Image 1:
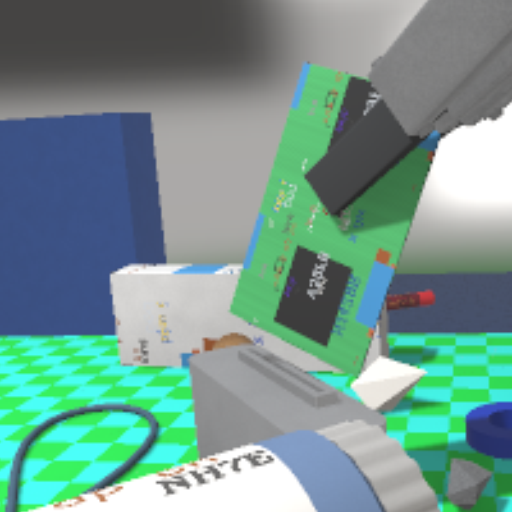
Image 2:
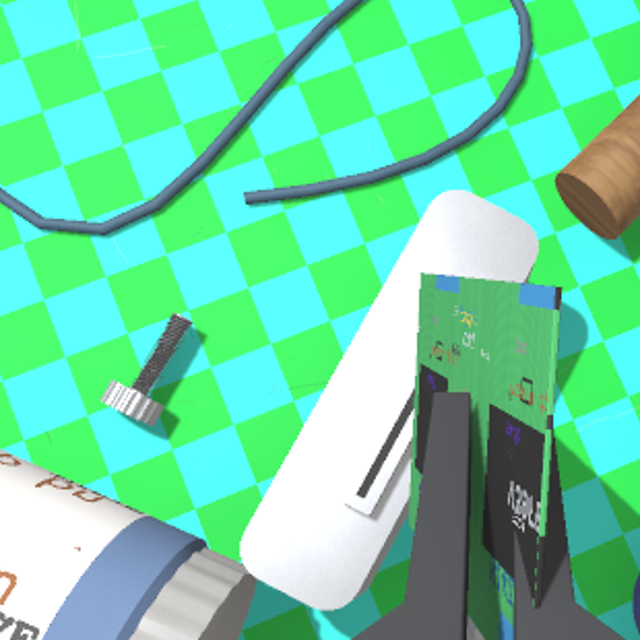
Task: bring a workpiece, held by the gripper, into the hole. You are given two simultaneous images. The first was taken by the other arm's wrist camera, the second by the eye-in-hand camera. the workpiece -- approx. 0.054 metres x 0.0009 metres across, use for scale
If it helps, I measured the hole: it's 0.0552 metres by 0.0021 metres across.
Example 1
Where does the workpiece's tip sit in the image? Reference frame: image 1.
(290, 343)
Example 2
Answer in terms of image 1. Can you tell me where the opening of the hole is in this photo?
(282, 368)
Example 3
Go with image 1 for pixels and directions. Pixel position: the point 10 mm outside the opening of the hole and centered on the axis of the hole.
(280, 339)
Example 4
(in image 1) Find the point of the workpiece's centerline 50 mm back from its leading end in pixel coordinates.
(337, 195)
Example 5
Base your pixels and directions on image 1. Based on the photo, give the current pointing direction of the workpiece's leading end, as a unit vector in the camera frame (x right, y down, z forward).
[-0.30, 0.94, 0.18]
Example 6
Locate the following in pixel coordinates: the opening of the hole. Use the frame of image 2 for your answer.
(420, 386)
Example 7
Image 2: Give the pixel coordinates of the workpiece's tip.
(416, 400)
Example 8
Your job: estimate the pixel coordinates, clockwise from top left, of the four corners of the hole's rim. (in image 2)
(472, 280), (480, 285), (364, 497), (356, 493)
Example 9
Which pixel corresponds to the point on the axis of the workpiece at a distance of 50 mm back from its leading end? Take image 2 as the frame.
(474, 446)
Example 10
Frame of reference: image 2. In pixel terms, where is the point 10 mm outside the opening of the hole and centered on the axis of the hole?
(419, 379)
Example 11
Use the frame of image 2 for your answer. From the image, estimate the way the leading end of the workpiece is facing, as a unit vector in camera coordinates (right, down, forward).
[-0.29, -0.14, 0.95]
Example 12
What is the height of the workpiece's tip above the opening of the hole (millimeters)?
9.1 mm
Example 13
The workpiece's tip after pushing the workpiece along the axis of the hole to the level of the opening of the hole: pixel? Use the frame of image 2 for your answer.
(417, 406)
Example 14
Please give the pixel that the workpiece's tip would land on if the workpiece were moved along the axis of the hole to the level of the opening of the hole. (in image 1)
(292, 370)
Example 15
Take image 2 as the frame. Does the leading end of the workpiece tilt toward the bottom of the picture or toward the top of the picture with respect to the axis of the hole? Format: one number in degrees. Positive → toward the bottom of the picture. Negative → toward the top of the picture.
-17
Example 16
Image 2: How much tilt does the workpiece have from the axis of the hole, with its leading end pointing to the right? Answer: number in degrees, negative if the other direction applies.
-12
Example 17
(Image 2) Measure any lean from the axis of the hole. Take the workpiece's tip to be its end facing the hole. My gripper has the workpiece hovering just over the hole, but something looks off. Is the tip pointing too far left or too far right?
Too far left.
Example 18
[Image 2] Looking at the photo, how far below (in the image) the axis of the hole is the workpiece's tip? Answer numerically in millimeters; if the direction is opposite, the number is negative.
+4.5
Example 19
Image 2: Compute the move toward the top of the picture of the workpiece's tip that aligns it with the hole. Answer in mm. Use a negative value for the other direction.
+4.5
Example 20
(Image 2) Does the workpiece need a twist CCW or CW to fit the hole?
It needs a 27° twist CW.
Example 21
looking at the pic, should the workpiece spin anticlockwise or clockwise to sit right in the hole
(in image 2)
clockwise
